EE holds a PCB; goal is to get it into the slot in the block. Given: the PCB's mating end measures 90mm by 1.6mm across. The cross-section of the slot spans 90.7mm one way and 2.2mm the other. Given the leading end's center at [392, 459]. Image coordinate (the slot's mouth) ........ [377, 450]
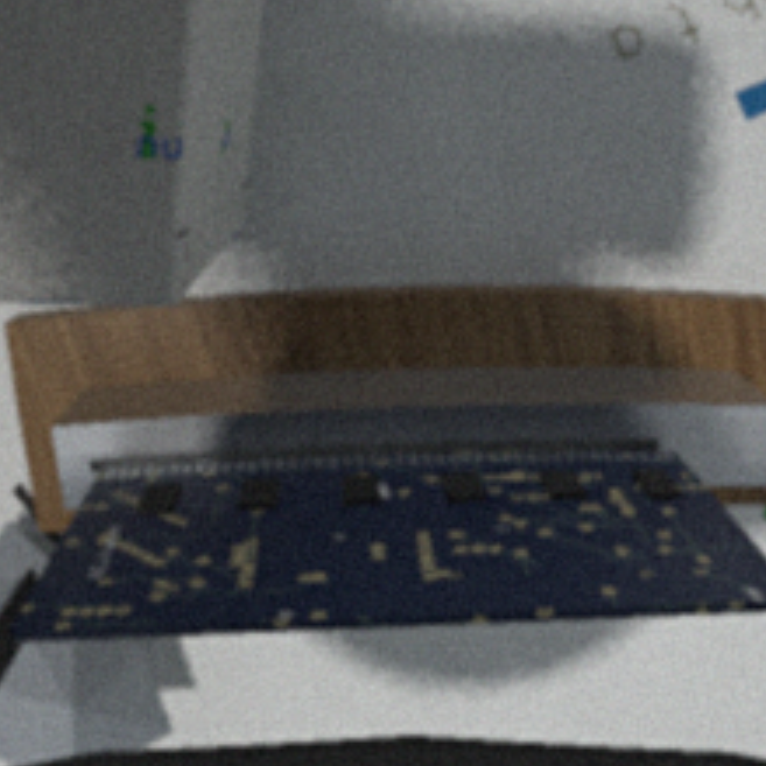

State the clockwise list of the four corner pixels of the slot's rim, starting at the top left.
[98, 459], [650, 438], [649, 451], [100, 472]
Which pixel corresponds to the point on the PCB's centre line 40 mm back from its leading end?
[411, 586]
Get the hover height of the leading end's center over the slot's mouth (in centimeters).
0.3 cm
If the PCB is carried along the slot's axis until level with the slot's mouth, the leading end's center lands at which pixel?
[391, 453]
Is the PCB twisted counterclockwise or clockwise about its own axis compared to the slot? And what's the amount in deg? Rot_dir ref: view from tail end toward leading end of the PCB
0°
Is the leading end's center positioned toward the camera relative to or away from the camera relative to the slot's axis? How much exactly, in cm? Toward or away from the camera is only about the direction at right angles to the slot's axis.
away, 0.1 cm
